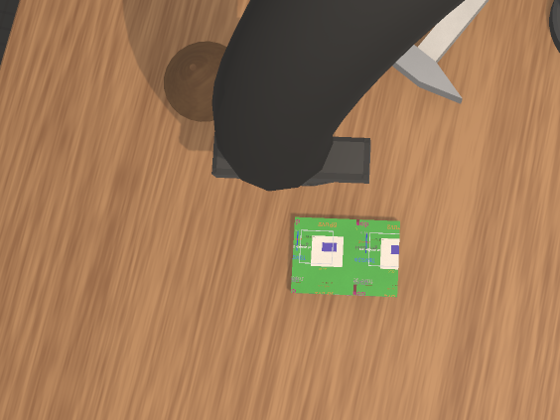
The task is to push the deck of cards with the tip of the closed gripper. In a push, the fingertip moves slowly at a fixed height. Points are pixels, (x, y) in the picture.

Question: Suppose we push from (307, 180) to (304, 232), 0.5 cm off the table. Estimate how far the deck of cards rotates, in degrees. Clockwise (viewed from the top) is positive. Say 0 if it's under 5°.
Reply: -14
